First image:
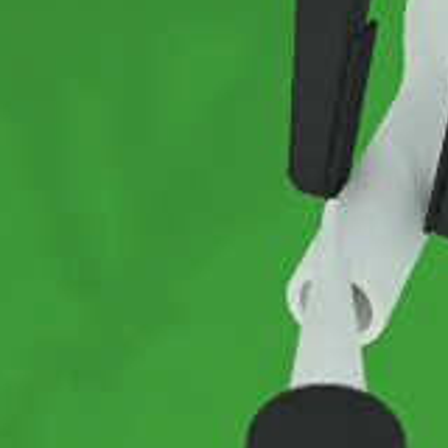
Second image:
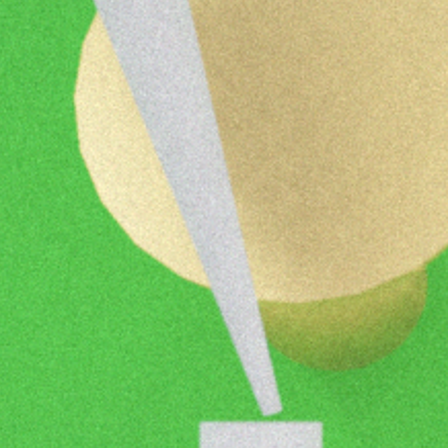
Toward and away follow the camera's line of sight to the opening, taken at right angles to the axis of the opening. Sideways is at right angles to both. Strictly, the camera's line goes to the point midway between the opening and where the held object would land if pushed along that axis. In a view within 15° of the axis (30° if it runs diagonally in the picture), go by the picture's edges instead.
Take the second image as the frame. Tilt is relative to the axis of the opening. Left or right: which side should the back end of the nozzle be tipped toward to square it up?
Right
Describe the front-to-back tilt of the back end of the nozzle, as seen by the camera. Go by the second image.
Leaning toward the camera
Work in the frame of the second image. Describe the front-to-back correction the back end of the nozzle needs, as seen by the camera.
Leaning away from the camera
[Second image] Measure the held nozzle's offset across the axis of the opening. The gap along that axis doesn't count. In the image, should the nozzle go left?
Yes
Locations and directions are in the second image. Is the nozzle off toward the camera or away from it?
toward
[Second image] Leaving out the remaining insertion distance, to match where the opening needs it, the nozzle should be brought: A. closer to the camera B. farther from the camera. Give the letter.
B
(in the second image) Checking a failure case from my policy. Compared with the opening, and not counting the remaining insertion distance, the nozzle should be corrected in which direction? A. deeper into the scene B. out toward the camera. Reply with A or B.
A
